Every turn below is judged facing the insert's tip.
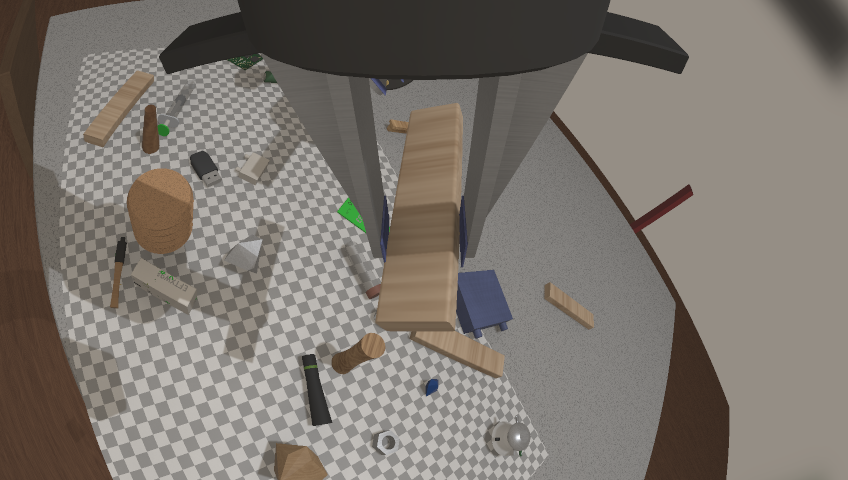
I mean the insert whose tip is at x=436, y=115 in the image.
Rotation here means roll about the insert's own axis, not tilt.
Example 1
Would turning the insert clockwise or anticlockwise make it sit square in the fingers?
Anticlockwise
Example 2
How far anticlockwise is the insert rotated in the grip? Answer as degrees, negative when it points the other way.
-17
